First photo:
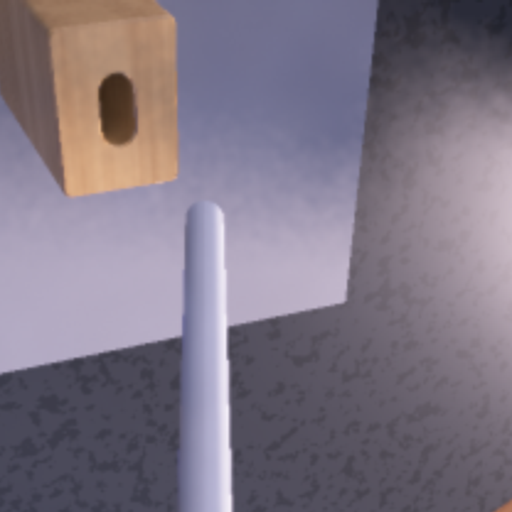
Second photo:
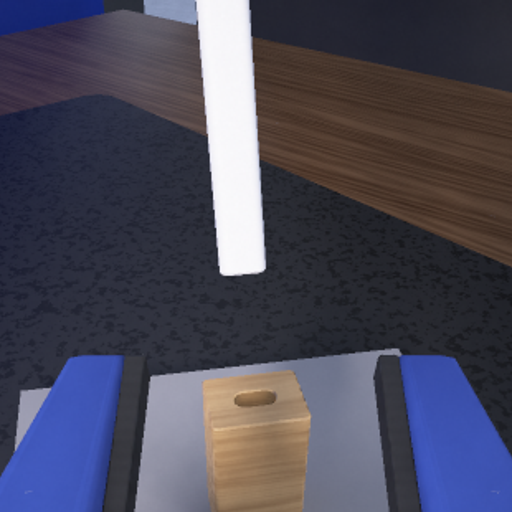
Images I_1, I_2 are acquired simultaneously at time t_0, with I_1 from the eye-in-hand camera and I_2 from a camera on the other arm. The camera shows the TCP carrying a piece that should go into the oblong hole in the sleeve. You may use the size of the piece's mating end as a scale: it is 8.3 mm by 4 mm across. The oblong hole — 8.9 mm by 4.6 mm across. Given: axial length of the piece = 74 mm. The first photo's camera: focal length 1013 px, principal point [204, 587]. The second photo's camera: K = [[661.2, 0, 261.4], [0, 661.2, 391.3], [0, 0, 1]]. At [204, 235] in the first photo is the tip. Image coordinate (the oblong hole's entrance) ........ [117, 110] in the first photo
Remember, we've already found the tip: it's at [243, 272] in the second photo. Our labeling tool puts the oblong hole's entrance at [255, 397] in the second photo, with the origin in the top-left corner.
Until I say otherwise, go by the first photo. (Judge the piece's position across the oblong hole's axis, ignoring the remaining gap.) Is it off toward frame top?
No

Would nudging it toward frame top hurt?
No

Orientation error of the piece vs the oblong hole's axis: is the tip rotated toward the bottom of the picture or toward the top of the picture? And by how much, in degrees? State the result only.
0.7° up

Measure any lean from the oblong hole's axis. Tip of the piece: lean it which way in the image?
Left
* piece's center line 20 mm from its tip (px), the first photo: [204, 337]
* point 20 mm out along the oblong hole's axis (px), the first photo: [170, 174]
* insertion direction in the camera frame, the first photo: [-0.36, -0.67, 0.65]
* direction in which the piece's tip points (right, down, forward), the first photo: [0.00, -0.73, 0.69]
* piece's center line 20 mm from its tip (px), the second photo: [234, 154]
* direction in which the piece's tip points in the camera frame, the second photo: [0.07, 0.93, 0.35]
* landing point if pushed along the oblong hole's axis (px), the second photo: [243, 399]
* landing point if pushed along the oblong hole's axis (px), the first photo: [120, 131]

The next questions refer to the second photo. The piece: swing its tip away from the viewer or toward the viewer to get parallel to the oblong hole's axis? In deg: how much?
20.4° away

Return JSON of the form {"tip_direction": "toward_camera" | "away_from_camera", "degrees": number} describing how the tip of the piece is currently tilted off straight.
{"tip_direction": "toward_camera", "degrees": 20.4}

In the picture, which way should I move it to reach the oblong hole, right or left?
right

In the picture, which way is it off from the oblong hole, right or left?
left
